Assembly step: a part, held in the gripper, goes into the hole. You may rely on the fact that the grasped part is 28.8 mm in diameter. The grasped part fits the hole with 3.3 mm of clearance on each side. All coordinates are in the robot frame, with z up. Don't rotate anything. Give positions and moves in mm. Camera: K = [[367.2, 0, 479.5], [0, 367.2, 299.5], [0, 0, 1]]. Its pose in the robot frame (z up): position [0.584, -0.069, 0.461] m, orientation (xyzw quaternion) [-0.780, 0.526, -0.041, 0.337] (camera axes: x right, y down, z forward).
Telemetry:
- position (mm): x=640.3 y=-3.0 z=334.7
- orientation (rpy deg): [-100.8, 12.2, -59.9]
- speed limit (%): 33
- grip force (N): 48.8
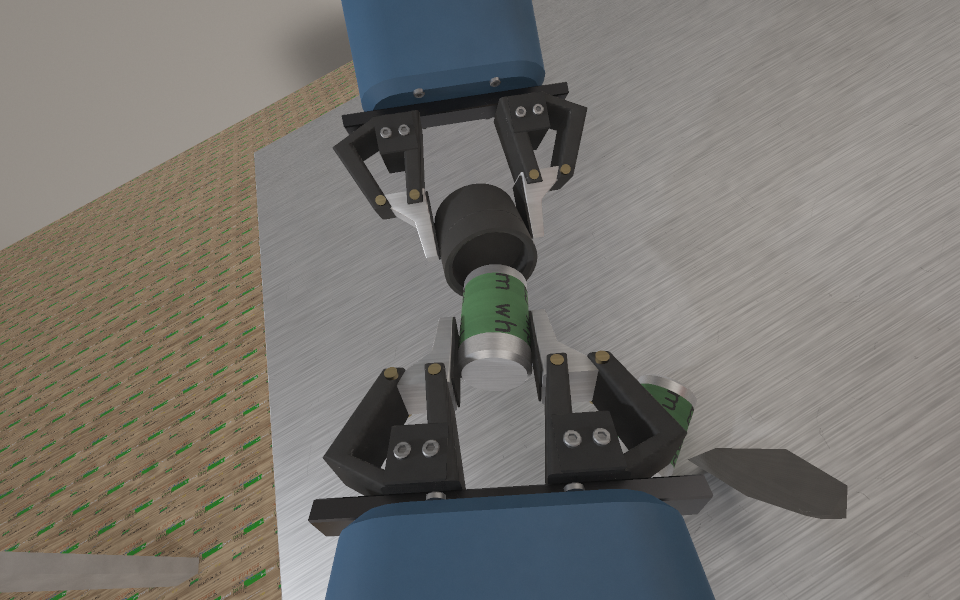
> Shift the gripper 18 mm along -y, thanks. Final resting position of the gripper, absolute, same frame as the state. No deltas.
x=640.3 y=-21.0 z=334.7
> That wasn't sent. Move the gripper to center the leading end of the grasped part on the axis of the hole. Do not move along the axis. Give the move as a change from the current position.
x=1.1 y=-0.8 z=8.0
